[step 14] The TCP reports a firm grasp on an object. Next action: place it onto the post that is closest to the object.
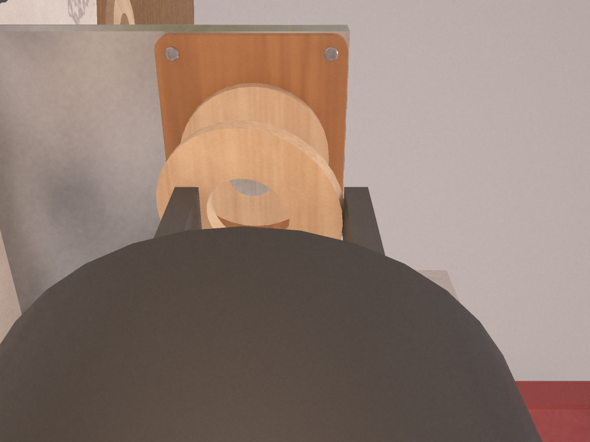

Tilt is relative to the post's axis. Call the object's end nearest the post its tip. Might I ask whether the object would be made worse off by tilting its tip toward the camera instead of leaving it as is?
Yes
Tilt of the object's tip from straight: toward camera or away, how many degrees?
Toward, 8°
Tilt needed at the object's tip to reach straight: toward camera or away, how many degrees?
Away, 8°
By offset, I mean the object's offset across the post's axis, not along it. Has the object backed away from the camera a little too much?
No
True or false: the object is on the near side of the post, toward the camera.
True
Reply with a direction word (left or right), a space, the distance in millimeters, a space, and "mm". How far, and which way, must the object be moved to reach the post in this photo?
left 1.3 mm
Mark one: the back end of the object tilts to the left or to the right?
left
